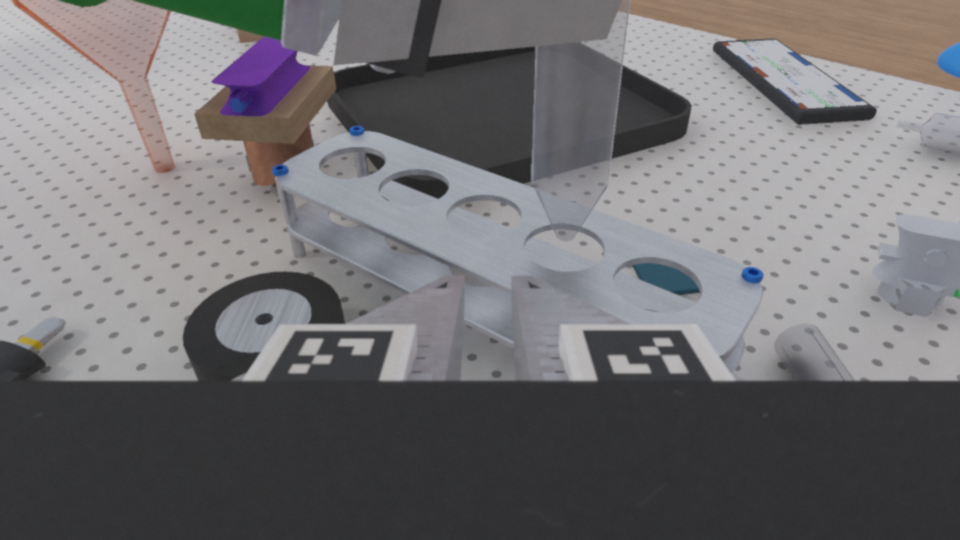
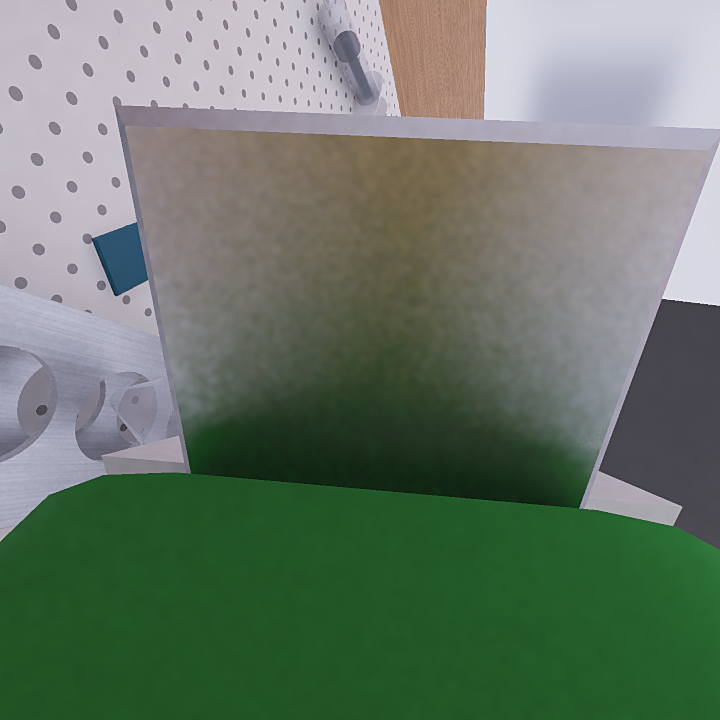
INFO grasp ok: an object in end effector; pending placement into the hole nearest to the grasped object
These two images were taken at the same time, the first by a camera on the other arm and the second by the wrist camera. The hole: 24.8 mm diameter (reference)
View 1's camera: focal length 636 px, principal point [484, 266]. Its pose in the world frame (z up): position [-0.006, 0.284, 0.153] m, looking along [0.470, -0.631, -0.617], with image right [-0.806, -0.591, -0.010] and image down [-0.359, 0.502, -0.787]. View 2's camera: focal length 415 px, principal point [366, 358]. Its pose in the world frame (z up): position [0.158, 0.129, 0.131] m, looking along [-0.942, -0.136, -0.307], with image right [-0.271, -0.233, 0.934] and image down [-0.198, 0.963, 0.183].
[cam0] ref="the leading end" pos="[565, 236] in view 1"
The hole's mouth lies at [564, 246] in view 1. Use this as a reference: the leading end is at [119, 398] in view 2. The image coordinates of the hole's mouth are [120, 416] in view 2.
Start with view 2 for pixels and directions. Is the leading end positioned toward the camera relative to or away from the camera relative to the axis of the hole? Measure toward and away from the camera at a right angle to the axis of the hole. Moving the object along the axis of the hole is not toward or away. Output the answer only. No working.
Toward
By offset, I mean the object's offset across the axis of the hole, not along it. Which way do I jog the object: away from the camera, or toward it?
away
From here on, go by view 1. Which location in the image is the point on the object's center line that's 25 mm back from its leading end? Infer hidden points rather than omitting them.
[570, 165]
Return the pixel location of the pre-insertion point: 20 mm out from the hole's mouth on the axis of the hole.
[568, 190]
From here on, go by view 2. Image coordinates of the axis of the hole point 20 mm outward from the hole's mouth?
[179, 434]
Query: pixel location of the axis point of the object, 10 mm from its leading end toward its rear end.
[148, 407]
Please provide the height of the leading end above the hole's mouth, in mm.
0.2 mm
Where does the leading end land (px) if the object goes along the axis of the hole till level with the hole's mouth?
[118, 398]
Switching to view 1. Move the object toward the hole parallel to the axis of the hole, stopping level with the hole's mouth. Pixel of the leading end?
[565, 236]
